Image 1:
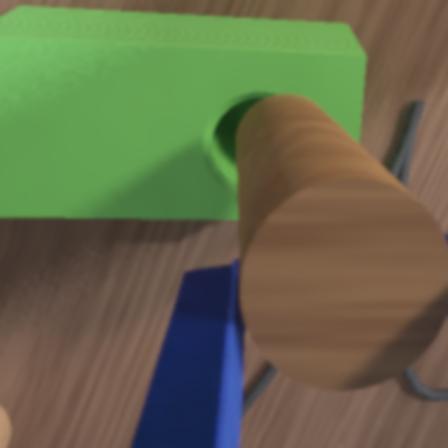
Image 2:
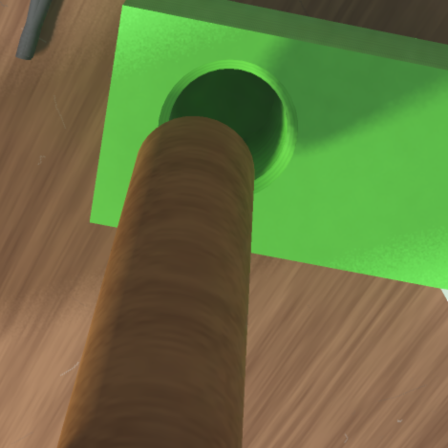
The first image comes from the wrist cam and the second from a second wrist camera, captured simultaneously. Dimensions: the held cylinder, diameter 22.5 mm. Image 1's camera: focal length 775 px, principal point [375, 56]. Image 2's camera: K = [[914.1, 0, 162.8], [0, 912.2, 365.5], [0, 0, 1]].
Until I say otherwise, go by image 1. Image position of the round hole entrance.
[260, 146]
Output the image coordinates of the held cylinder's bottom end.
[285, 142]
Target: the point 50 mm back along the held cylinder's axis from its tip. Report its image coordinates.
[306, 188]
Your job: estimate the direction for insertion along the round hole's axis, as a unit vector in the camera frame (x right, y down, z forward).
[-0.15, -0.23, 0.96]
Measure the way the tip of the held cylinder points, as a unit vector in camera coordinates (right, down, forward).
[-0.18, -0.04, 0.98]
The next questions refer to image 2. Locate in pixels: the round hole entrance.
[227, 132]
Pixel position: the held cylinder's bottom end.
[194, 172]
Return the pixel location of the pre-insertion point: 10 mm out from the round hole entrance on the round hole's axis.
[228, 145]
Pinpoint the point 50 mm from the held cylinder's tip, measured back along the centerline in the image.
[169, 329]
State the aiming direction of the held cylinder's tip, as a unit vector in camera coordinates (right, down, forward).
[0.10, -0.62, 0.78]
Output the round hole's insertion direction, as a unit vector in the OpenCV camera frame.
[0.04, -0.47, 0.88]
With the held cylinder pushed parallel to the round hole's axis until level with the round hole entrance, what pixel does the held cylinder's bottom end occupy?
[195, 154]
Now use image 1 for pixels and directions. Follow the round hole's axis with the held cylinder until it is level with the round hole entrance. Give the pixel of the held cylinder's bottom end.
[284, 125]
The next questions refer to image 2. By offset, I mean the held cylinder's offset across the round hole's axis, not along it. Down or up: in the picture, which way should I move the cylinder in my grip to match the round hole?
up
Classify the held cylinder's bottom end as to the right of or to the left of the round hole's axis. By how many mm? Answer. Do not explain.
left, 6.3 mm
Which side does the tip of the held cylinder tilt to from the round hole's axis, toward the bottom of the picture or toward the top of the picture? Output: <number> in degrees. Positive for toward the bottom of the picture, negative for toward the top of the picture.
-10
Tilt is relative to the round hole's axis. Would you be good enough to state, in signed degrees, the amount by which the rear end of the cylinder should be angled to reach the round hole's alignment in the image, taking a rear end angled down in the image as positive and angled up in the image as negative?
-10°
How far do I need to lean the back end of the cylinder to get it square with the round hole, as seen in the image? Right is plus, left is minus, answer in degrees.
3°
